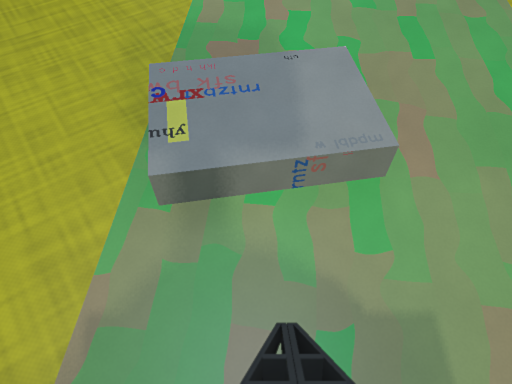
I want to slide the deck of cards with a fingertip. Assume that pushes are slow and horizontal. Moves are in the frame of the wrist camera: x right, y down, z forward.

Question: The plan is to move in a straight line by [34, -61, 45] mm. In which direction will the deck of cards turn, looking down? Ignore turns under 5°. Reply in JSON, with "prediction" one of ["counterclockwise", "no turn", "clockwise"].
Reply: {"prediction": "counterclockwise"}

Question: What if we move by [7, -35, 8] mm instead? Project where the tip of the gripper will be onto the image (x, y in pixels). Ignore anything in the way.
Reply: [305, 213]
